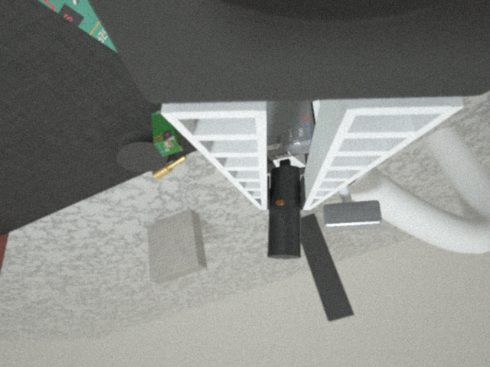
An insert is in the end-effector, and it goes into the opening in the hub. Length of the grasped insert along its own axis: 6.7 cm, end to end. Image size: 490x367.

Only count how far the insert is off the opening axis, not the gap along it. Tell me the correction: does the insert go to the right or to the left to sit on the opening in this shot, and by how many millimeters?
To the left, 2 millimeters
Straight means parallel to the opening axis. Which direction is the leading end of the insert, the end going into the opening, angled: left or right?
right
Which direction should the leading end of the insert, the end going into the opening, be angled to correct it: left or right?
left
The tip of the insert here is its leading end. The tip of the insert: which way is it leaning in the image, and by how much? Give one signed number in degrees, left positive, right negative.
-2°
